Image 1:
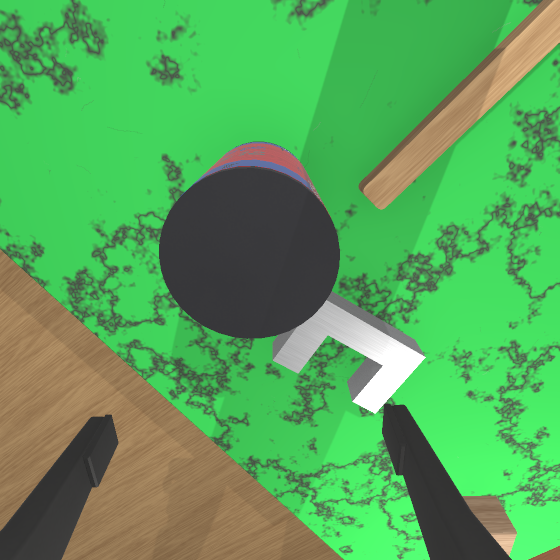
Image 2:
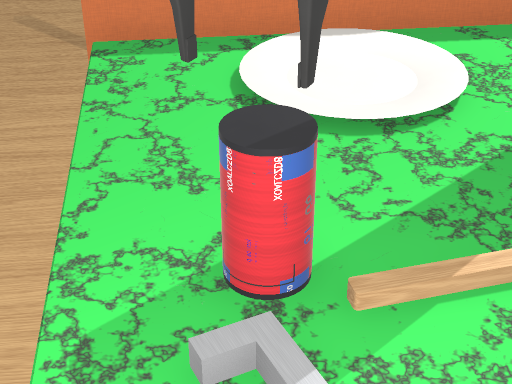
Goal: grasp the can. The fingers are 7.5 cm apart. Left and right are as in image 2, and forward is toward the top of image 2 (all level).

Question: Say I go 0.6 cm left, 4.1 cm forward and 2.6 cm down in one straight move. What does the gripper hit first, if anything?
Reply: Nothing
